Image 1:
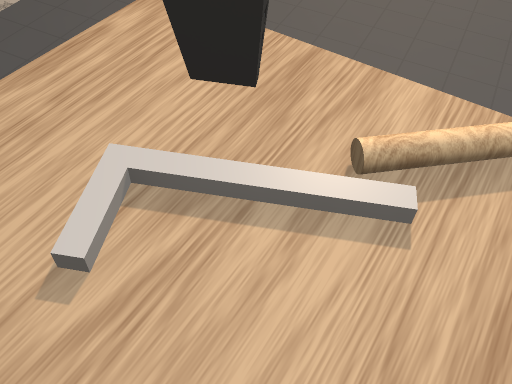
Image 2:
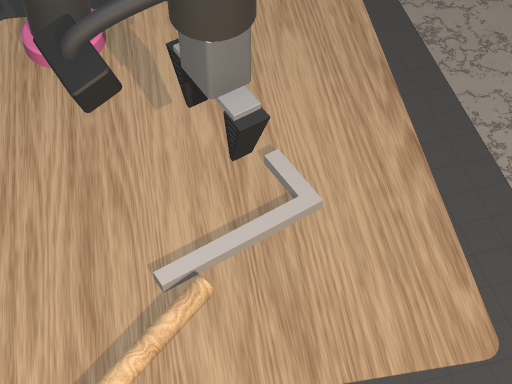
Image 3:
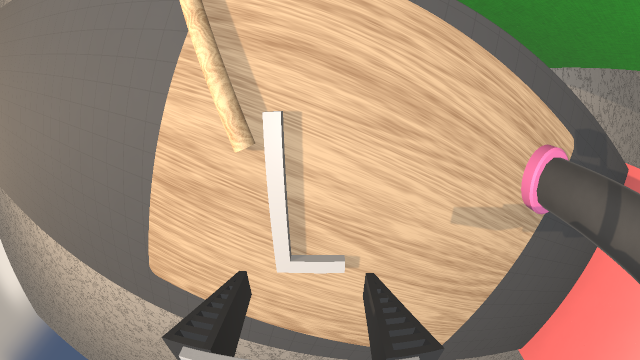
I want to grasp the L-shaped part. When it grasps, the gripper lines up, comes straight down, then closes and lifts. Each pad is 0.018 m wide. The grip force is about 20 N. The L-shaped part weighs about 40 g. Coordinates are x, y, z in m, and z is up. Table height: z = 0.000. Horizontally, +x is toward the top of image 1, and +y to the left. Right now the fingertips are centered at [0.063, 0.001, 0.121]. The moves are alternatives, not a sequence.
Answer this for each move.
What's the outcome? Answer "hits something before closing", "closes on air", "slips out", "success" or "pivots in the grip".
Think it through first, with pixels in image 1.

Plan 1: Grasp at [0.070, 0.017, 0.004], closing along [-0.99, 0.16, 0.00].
Open fingertips: [195, 276] and [223, 177]
Their height above the table: 0.004 m
Way in: a finger hits the L-shaped part at [240, 164].
Answer: hits something before closing

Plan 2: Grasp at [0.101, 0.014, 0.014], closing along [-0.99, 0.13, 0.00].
Open fingertips: [206, 211] and [228, 126]
Their height above the table: 0.014 m
Way in: clear.
Between the pads: nothing. They close 0.002 m short of it.
Answer: closes on air

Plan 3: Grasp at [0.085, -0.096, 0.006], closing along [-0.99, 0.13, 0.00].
Open fingertips: [430, 251] and [418, 160]
Their height above the table: 0.006 m
Way in: a finger hits the rod at [409, 138].
Answer: hits something before closing

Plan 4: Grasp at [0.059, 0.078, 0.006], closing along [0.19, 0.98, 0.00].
Open fingertips: [23, 225] and [147, 248]
Their height above the table: 0.006 m
Way in: clear.
The fingers overlap it by 0.006 m from their tips.
Width at the pads: 0.016 m
Once gripped, the pads press on it head-on.
Weight: about 40 g
Center of mass: [216, 190], 0.071 m horizontally from the middle of where it's gripped
The pads can hold that.
Answer: success

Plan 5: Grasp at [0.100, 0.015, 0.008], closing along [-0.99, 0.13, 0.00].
Open fingertips: [206, 220] and [228, 135]
Their height above the table: 0.008 m
Way in: clear.
The fingers overlap it by 0.004 m from their tips.
Width at the pads: 0.016 m
Once gripped, the pads press on it head-on.
Weight: about 40 g
Center of mass: [216, 190], 0.010 m horizontally from the middle of where it's gripped
The pads can hold that.
Answer: success

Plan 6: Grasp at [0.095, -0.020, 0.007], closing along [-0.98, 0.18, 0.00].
Open fingertips: [272, 232] and [289, 145]
Their height above the table: 0.007 m
Way in: clear.
The fingers overlap it by 0.005 m from their tips.
Width at the pads: 0.016 m
Once gripped, the pads press on it head-on.
Weight: about 40 g
Center of mass: [216, 190], 0.035 m horizontally from the middle of where it's gripped
The pads can hold that.
Answer: success

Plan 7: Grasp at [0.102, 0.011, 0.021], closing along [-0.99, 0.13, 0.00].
Open fingertips: [213, 201] and [235, 116]
Their height above the table: 0.021 m
Way in: clear.
Between the pads: nothing. They close 0.009 m short of it.
Answer: closes on air
